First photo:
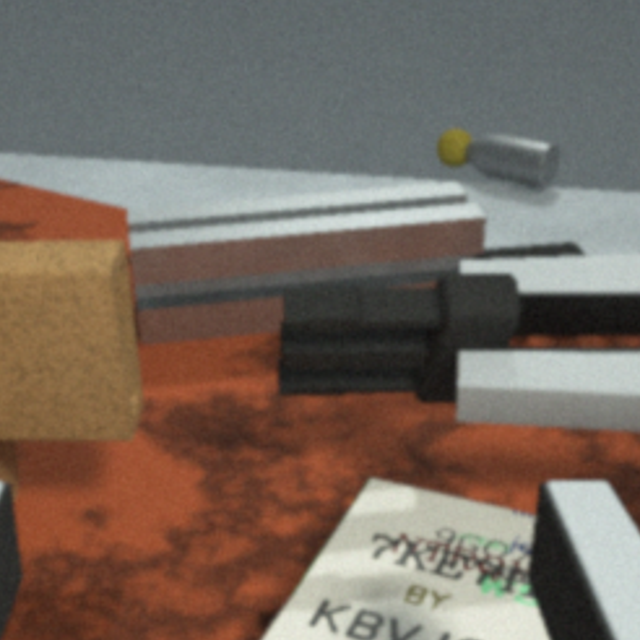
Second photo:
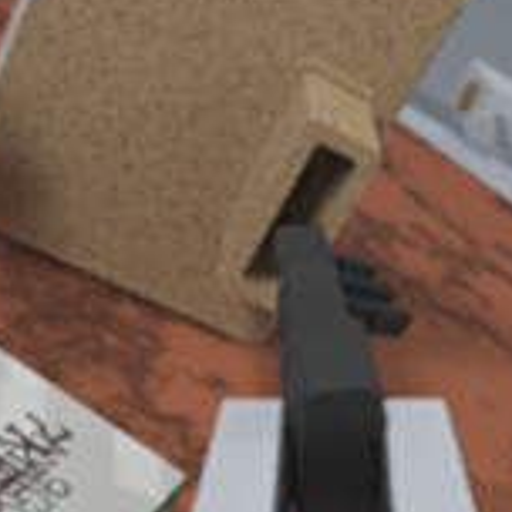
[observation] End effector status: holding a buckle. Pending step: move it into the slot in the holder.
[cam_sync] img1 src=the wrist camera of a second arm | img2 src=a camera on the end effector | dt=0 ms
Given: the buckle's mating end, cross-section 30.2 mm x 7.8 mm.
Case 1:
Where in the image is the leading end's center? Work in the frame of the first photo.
(280, 344)
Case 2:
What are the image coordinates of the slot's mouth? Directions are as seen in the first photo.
(128, 343)
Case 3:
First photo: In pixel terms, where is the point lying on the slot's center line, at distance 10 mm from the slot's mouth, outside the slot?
(177, 342)
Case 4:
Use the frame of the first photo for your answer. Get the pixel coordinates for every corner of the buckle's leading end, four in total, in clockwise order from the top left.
(283, 287), (286, 322), (278, 396), (276, 364)
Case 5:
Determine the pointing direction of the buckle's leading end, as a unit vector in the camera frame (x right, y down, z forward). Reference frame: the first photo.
[-1.00, 0.02, -0.07]
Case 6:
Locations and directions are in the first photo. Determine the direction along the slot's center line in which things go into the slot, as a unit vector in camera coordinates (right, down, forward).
[-1.00, -0.01, 0.08]
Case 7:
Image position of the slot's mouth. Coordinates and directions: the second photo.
(297, 222)
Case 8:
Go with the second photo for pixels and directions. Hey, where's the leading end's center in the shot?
(300, 299)
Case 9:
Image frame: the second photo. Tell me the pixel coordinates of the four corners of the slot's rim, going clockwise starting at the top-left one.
(317, 140), (359, 162), (279, 297), (239, 278)
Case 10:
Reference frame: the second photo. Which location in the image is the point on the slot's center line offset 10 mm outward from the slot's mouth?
(298, 244)
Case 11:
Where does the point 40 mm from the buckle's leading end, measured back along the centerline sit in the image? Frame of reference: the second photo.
(335, 467)
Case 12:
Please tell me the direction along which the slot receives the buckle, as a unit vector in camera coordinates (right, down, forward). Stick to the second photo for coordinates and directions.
[-0.05, -0.53, 0.85]
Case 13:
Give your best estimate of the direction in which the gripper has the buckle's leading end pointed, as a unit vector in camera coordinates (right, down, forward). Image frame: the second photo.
[-0.14, -0.62, 0.78]
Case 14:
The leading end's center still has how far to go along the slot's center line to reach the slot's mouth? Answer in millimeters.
30.4 mm
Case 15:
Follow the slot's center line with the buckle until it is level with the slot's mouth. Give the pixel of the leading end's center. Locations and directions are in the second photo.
(296, 224)
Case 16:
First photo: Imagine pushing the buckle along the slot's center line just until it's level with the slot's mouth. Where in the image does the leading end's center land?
(128, 345)
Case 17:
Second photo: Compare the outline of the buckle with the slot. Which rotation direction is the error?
Counterclockwise
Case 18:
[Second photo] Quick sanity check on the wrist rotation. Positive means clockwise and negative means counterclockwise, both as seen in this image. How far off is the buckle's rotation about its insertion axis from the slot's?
-30°
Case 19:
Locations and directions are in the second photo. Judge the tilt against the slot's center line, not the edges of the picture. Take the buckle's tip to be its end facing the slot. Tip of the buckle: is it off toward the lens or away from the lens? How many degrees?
Toward the lens, 7°
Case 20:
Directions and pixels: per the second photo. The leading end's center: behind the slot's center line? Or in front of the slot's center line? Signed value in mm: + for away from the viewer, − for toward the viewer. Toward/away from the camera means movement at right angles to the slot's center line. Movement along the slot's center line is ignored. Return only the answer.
+0.4
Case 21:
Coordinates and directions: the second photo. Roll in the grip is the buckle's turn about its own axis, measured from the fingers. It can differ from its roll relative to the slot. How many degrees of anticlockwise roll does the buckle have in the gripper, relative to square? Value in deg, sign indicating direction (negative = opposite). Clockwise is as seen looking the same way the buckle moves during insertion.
0
